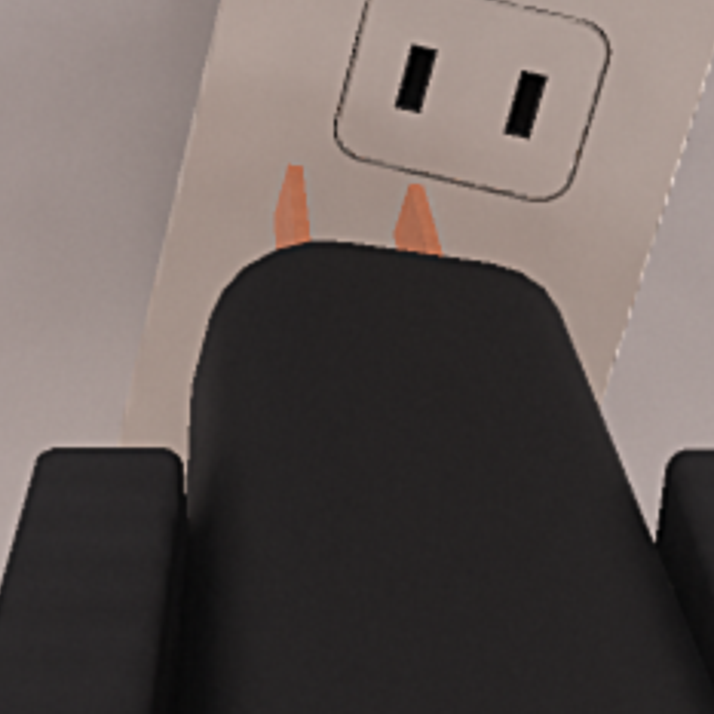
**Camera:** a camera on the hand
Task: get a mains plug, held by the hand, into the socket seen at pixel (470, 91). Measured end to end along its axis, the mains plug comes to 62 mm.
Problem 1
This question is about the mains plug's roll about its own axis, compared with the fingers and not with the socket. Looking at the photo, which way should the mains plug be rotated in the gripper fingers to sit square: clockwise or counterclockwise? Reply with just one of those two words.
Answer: counterclockwise

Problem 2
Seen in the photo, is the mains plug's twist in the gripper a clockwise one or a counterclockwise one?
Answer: It's a clockwise twist.

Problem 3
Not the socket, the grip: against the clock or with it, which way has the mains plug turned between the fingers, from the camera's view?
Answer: with

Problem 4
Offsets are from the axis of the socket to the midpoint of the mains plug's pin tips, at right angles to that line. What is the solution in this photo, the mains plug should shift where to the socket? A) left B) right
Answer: B

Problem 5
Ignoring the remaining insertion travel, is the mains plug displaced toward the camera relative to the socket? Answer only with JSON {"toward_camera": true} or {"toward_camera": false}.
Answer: {"toward_camera": false}

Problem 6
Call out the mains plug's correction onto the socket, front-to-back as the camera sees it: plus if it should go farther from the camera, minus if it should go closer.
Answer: -3.6 mm

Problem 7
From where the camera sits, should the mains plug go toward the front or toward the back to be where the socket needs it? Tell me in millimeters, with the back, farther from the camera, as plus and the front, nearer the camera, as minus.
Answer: -3.6 mm

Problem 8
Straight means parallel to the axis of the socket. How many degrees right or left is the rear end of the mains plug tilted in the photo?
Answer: 4° right.

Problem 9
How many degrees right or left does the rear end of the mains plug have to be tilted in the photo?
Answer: 4° left.

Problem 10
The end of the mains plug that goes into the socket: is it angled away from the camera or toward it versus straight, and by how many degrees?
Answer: Toward the camera, 9°

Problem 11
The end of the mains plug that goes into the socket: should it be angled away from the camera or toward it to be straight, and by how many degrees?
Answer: Away from the camera, 9°

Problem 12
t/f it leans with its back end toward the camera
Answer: false
